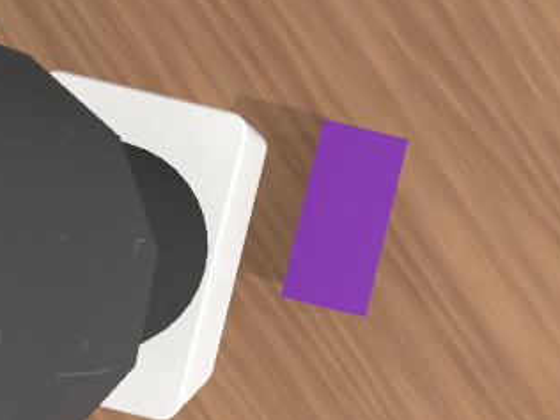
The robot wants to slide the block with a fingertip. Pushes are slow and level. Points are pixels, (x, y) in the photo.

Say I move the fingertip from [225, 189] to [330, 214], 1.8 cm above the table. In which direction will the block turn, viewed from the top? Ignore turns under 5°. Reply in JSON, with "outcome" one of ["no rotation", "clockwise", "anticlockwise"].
{"outcome": "no rotation"}
